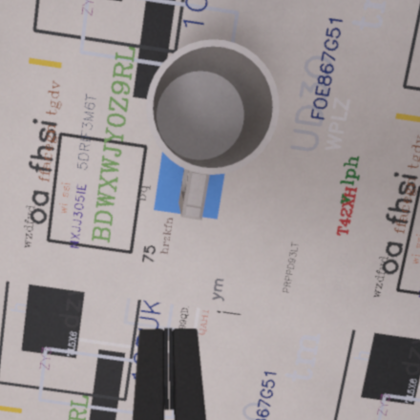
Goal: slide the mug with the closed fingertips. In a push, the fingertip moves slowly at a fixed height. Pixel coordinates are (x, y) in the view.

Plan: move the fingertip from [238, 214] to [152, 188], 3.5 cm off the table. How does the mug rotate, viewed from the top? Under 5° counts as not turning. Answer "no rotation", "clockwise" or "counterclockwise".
clockwise
